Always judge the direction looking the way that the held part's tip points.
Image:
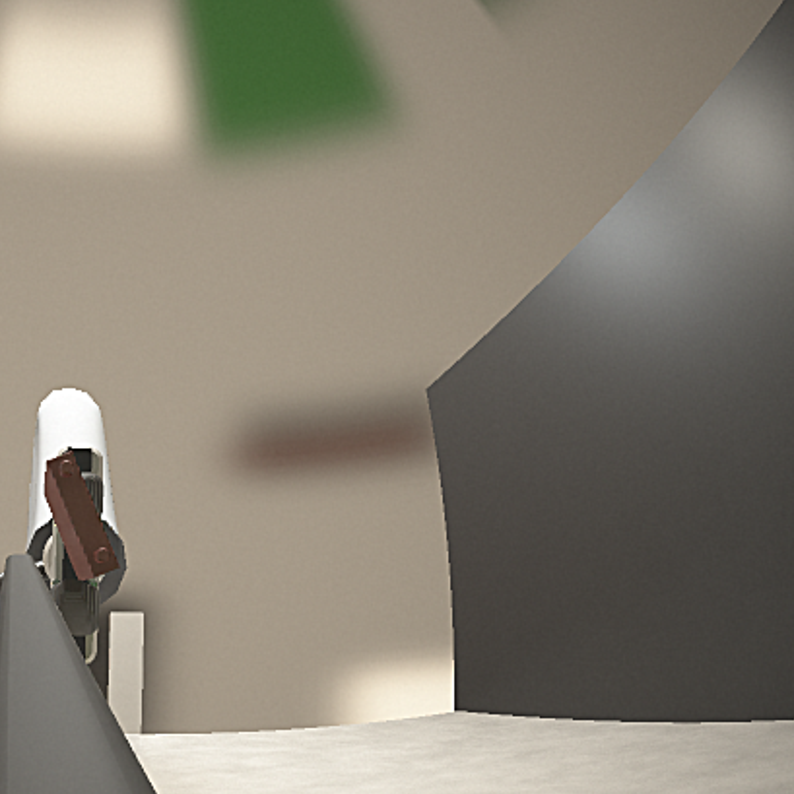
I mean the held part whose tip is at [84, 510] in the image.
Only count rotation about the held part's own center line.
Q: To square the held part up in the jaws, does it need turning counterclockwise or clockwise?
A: counterclockwise

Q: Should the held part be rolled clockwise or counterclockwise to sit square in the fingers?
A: counterclockwise
